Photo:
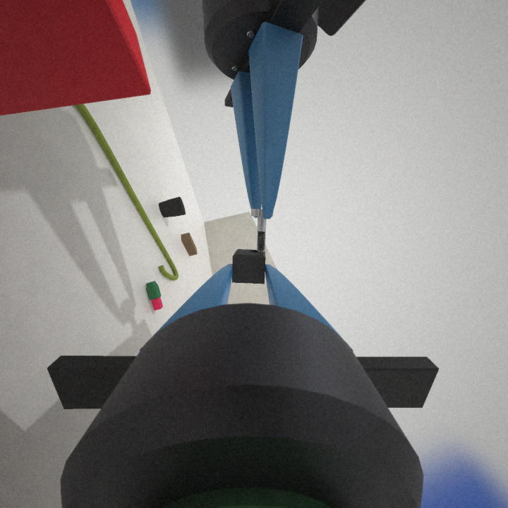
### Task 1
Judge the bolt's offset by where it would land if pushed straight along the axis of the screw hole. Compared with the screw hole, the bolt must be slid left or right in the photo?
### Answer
Left

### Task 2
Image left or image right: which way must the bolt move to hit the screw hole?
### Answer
Image left

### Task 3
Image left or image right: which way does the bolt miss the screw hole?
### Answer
Image right
